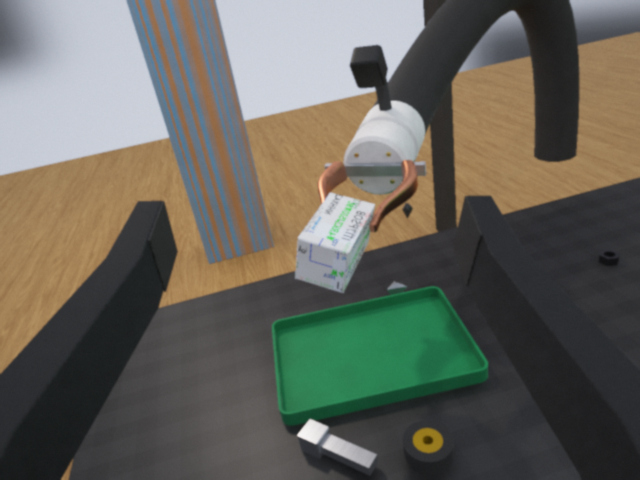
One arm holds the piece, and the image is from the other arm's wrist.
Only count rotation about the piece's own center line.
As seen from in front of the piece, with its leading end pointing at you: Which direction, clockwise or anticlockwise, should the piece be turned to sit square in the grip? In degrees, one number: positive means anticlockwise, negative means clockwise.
16
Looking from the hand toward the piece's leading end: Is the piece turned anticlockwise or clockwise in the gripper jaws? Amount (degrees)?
anticlockwise, 16°
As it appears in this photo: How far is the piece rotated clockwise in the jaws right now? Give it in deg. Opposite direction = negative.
16
